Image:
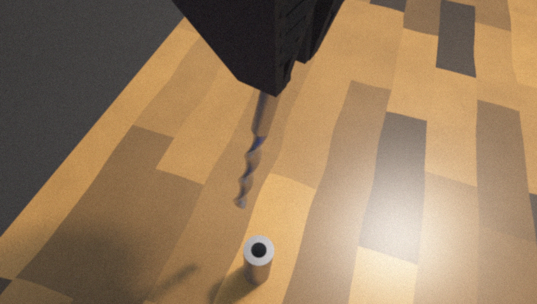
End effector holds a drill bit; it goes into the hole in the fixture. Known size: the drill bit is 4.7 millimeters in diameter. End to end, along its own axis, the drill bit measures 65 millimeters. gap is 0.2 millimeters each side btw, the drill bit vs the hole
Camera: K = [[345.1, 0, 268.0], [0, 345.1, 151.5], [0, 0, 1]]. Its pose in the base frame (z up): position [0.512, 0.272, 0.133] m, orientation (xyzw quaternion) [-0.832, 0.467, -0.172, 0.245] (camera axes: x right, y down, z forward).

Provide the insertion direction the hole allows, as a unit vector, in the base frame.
[0.00, 0.00, -1.00]
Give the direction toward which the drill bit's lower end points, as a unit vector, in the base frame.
[-0.14, 0.10, -0.99]
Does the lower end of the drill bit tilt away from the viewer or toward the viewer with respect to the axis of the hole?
toward
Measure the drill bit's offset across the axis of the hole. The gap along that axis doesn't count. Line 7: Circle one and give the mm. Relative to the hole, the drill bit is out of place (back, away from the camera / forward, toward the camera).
Back, away from the camera, 12 mm
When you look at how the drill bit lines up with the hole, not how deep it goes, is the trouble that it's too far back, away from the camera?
Yes
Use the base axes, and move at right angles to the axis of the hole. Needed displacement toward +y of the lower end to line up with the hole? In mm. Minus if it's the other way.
-12
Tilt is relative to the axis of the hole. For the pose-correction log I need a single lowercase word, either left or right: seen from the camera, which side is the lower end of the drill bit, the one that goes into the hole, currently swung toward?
left
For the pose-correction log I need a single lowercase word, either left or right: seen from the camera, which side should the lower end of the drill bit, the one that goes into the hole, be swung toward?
right
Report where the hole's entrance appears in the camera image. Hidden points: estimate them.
x=258, y=250
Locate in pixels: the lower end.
x=238, y=204
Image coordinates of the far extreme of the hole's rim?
x=258, y=242
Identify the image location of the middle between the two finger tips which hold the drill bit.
x=279, y=65
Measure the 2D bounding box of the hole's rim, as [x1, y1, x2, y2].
[250, 242, 266, 257]
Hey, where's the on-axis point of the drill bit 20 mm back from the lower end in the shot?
x=249, y=168
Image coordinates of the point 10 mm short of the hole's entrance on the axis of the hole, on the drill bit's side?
x=259, y=238
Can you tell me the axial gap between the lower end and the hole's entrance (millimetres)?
7 mm
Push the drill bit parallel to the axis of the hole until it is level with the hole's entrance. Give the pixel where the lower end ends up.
x=239, y=213
